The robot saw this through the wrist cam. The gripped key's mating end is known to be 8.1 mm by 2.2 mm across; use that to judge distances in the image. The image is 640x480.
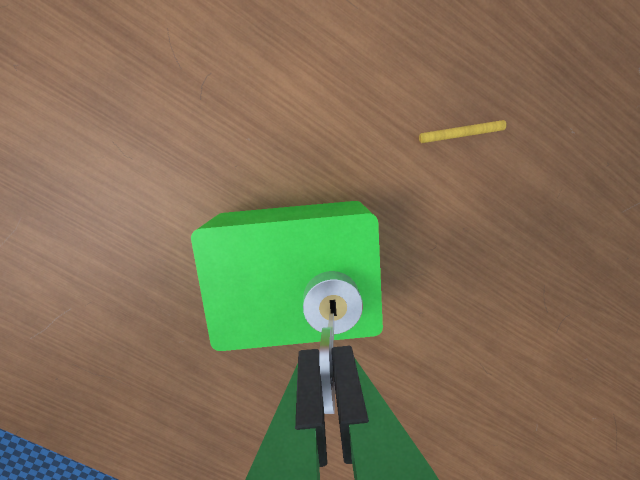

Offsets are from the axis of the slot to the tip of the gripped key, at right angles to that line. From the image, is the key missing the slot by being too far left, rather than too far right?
Yes

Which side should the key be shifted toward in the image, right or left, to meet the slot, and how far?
Right, 1.3 mm

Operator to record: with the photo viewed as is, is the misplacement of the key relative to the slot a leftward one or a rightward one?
Leftward

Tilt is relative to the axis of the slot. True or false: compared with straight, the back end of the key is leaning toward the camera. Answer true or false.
true

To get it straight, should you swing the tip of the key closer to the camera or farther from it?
closer

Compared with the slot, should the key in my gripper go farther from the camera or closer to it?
It should go closer to the camera.

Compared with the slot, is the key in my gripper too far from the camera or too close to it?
It's too far from the camera.

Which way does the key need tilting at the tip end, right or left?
Left

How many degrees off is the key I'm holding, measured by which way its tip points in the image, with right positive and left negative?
6°
